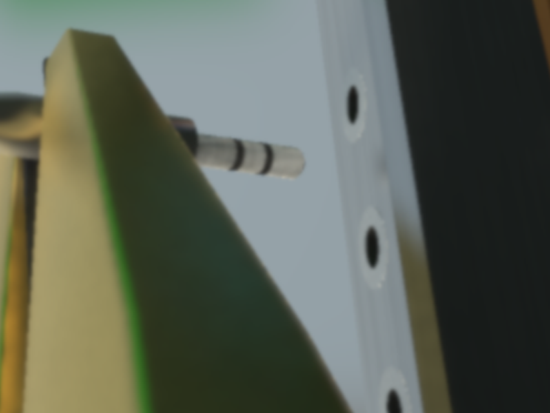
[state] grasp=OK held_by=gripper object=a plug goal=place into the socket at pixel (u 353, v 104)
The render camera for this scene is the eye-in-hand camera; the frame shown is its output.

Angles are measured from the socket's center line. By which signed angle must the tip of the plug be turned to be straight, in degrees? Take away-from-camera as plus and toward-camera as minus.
-20°
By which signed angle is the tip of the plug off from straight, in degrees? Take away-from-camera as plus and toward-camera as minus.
+20°
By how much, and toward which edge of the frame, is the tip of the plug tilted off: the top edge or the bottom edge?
6° toward the bottom edge
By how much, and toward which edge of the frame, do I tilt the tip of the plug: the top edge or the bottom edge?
6° toward the top edge
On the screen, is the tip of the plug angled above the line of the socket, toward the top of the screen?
No
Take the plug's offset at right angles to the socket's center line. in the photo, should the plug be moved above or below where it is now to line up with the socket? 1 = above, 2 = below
1
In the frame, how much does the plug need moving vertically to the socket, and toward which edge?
6.5 mm, toward the top edge
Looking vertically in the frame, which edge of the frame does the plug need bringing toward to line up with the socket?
The top edge
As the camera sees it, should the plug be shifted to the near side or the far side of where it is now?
the near side
